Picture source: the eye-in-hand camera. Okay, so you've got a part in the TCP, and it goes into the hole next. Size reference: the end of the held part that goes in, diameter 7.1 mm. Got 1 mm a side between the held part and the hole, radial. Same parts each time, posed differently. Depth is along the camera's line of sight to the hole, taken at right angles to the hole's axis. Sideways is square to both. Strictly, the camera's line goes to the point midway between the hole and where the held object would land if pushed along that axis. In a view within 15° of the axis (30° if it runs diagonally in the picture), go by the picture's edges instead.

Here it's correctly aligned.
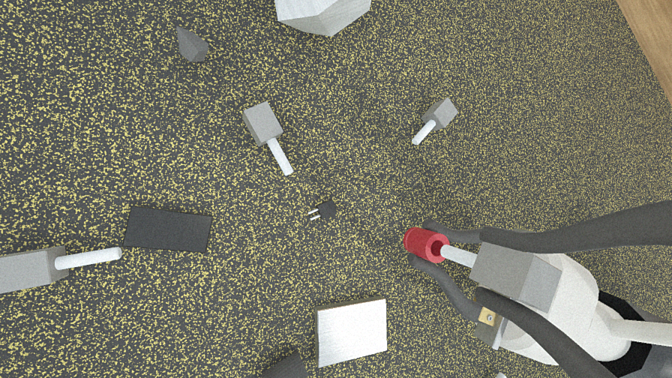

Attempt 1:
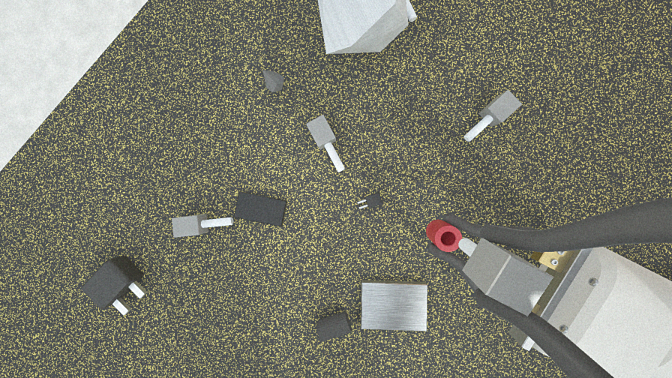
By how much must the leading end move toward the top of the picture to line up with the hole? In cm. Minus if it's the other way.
-0.29
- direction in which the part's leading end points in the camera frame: [0.08, -0.10, 0.99]

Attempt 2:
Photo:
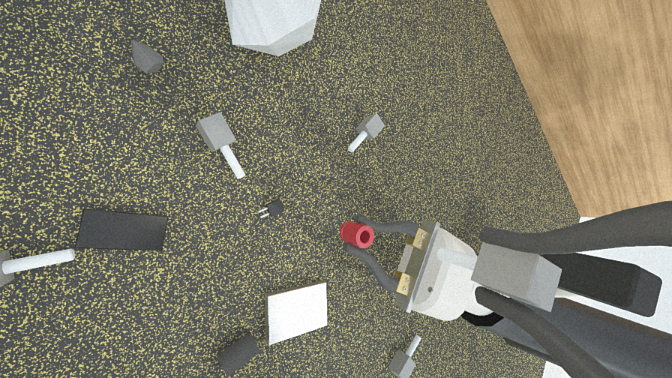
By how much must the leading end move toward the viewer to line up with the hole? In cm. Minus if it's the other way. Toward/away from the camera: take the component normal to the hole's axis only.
0.28
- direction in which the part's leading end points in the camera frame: [-0.41, 0.00, 0.91]

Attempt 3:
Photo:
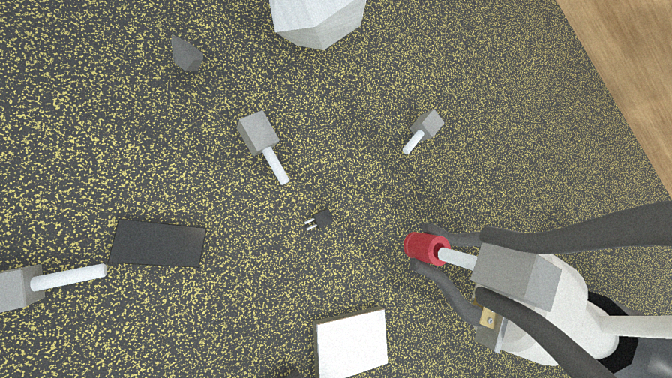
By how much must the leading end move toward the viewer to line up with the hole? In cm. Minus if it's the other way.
-0.42
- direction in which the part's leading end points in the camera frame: [-0.39, 0.00, 0.92]

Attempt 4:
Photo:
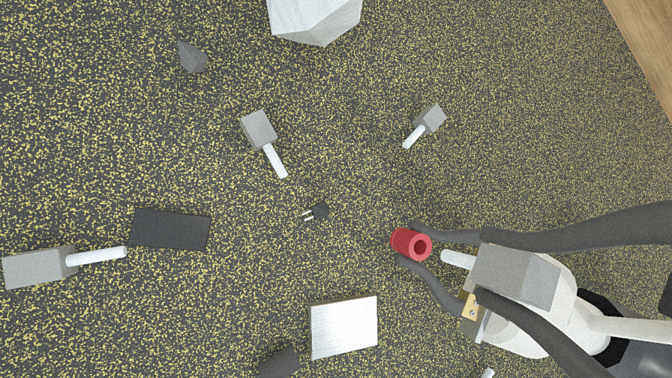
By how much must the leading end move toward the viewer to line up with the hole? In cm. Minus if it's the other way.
0.25
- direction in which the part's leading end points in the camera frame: [-0.32, 0.03, 0.95]

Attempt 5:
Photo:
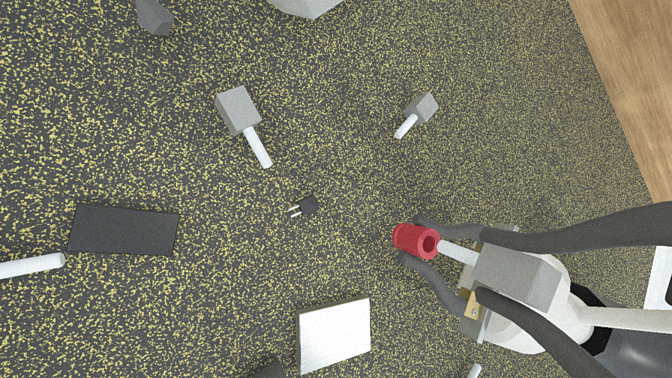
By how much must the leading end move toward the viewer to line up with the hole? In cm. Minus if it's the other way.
0.52
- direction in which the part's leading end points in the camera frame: [-0.42, -0.12, 0.90]

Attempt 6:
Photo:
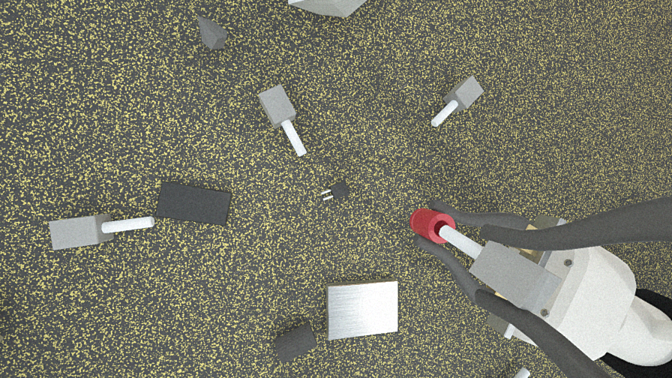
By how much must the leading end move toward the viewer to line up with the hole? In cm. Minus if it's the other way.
-0.17
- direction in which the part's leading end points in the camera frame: [-0.40, -0.34, 0.85]

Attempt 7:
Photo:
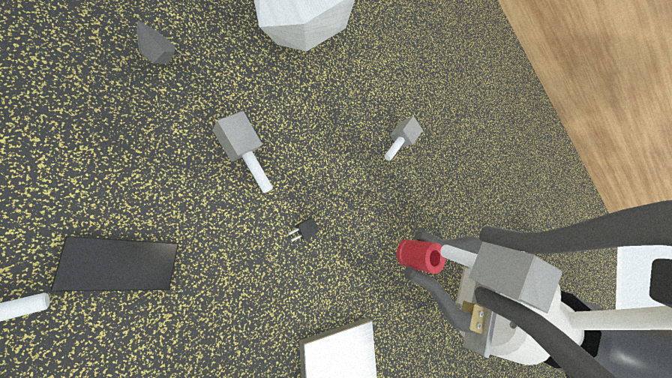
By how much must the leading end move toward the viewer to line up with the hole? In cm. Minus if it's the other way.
0.07
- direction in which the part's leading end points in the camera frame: [-0.33, -0.03, 0.94]
